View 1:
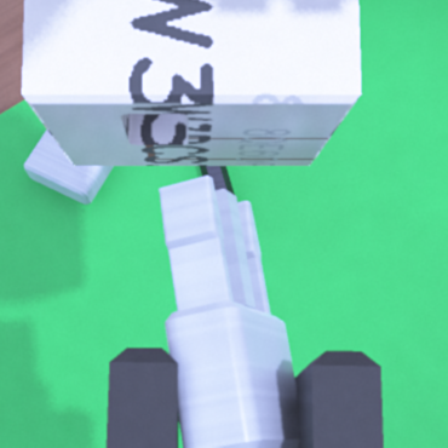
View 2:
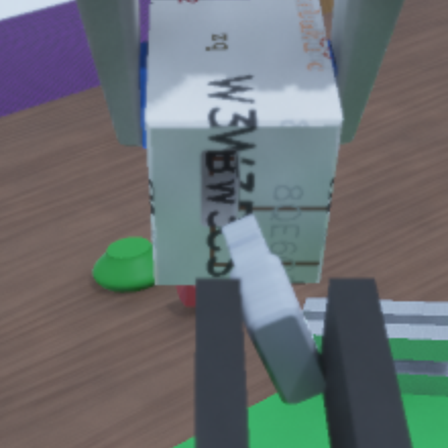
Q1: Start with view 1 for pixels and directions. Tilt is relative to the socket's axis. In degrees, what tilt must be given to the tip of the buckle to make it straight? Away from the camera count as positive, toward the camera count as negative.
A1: -8.9°
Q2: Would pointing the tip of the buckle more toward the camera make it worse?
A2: No
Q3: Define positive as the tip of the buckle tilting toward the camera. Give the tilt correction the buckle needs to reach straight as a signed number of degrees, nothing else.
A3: 8.9
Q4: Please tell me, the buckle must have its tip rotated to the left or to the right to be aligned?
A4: To the right.
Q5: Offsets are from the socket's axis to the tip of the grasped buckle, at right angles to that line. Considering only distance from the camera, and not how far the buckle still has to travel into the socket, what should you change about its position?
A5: Move it closer to the camera
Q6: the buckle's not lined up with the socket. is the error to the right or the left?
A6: to the right
